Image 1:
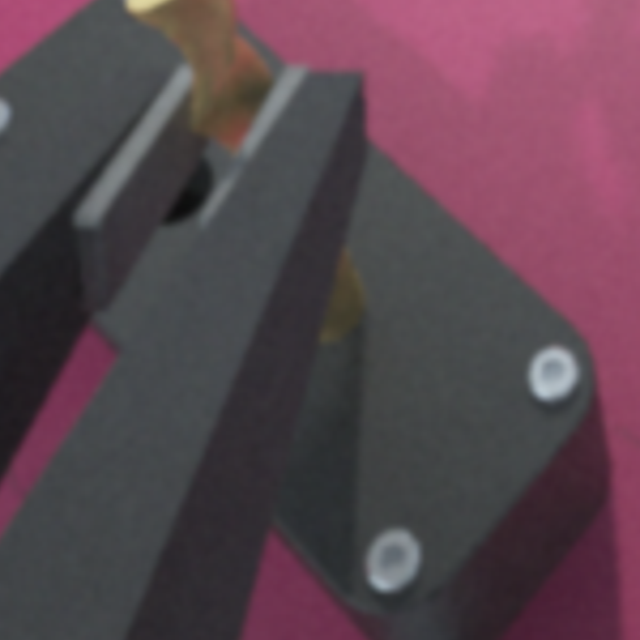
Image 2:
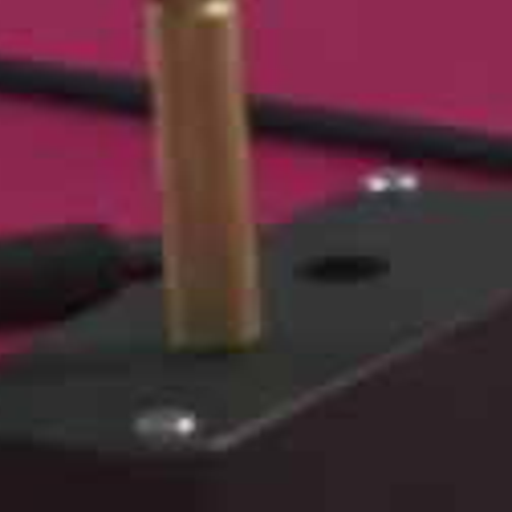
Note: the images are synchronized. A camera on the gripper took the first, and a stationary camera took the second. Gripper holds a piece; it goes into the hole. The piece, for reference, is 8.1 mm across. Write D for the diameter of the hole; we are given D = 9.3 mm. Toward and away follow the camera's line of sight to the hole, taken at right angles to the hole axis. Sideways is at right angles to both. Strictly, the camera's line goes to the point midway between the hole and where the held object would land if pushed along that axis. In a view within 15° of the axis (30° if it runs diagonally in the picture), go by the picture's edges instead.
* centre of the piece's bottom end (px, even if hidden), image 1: (330, 308)
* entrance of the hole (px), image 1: (174, 187)
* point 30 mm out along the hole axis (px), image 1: (103, 64)
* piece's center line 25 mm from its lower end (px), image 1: (285, 215)
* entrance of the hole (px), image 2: (341, 269)
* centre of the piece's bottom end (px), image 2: (216, 344)
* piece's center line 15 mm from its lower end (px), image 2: (204, 183)
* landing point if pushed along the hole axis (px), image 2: (216, 346)
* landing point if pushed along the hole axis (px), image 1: (330, 308)
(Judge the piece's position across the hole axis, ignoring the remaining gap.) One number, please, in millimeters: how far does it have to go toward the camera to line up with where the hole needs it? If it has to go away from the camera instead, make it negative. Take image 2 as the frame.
-23 mm
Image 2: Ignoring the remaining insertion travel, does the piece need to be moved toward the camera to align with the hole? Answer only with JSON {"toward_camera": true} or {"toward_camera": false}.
{"toward_camera": false}
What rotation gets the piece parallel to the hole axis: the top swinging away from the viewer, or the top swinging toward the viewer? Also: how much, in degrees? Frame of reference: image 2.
0°
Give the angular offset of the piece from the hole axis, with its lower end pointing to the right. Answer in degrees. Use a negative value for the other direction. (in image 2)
0
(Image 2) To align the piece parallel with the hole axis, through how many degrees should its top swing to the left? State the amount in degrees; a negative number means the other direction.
0
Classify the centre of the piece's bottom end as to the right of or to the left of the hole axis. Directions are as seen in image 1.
right
